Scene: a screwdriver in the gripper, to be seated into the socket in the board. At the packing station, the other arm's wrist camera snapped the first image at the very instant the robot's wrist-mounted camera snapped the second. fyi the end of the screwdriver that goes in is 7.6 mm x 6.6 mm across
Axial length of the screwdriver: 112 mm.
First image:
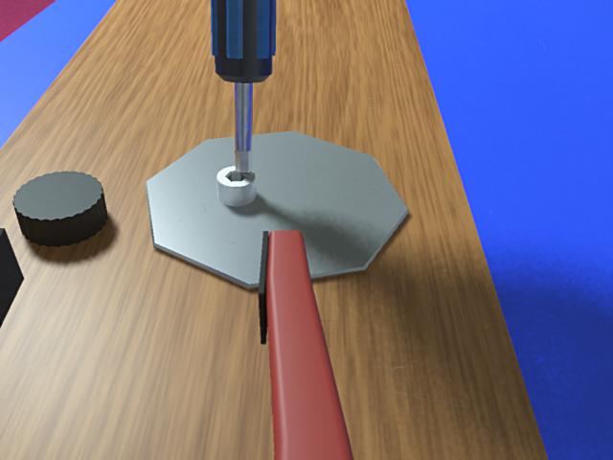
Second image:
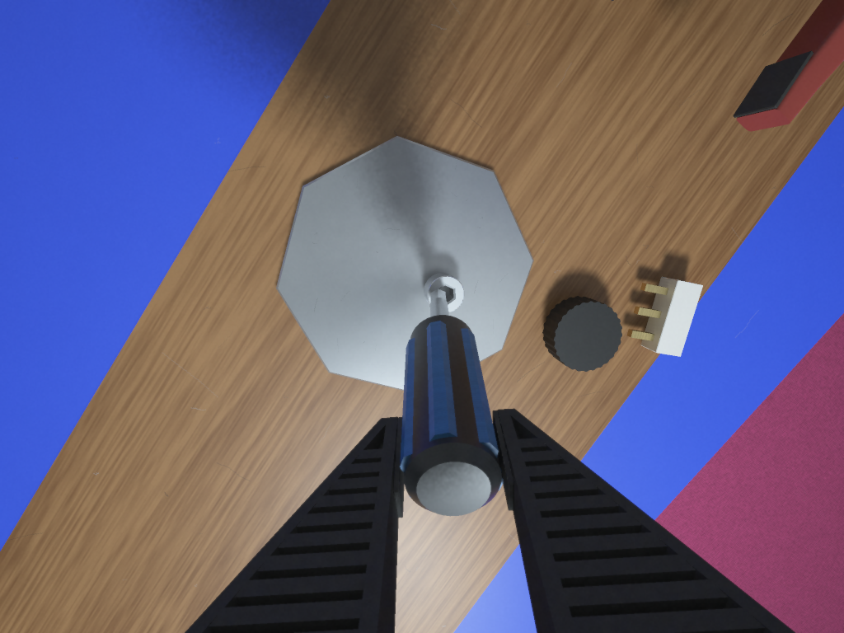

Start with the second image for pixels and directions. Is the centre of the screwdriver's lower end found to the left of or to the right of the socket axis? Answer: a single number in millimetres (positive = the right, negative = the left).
-4
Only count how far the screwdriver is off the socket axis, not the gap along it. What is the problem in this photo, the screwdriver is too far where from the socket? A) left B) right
A
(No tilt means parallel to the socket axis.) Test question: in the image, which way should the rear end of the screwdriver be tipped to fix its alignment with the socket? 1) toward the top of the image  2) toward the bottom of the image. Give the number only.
1
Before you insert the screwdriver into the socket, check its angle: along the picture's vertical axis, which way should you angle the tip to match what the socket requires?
Down
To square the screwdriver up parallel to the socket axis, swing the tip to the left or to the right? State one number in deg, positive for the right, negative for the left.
-9
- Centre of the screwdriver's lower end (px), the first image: [243, 171]
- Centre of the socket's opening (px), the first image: [236, 176]
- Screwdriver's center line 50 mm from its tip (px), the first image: [243, 54]
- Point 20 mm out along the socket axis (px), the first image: [235, 135]
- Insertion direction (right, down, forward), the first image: [-0.04, 0.79, 0.62]
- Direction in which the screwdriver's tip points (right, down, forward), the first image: [-0.04, 0.93, 0.37]
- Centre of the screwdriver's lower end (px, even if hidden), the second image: [438, 295]
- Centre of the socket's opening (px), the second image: [446, 294]
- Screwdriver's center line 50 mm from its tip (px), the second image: [442, 354]
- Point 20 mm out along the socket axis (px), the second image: [456, 303]
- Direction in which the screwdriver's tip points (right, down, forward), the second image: [0.00, -0.45, 0.89]
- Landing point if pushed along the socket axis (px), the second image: [437, 295]
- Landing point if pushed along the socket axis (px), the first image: [243, 173]
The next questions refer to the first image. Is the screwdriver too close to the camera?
No.
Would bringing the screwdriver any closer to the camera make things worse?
No
